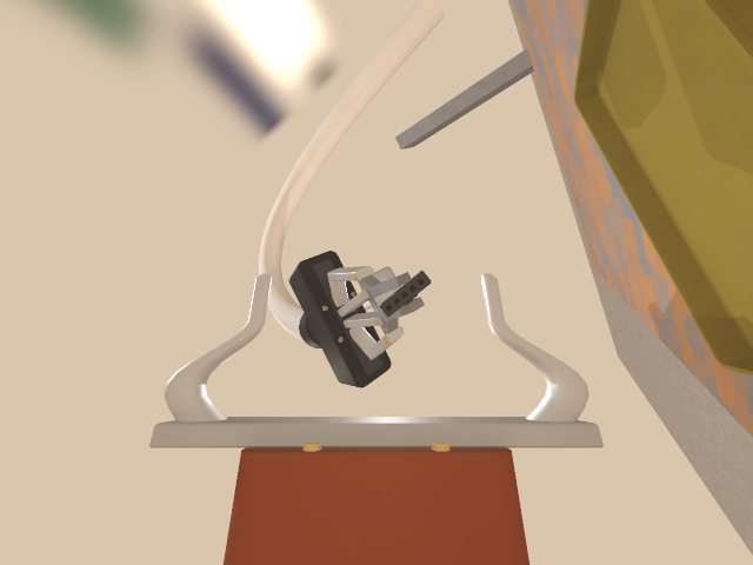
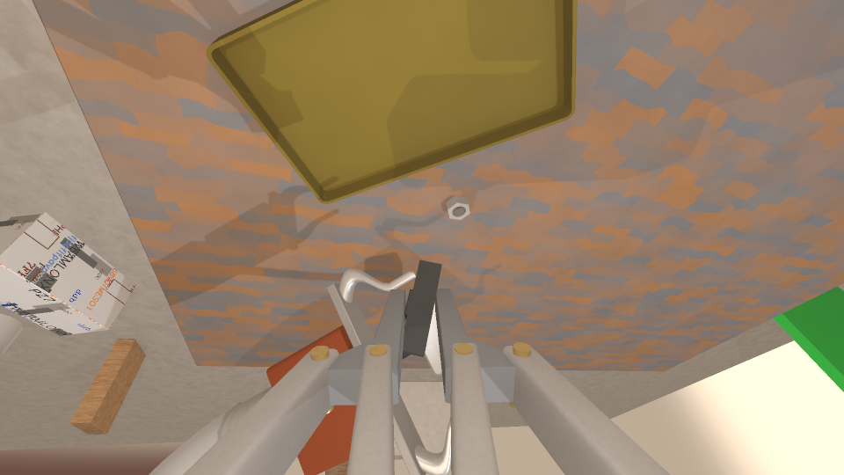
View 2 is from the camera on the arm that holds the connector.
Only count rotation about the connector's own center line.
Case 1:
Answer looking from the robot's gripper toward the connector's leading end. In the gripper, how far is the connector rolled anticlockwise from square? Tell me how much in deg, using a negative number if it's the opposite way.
-13
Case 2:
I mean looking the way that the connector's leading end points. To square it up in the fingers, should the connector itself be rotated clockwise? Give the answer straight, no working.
No
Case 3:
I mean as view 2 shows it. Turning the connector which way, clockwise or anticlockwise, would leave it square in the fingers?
Anticlockwise
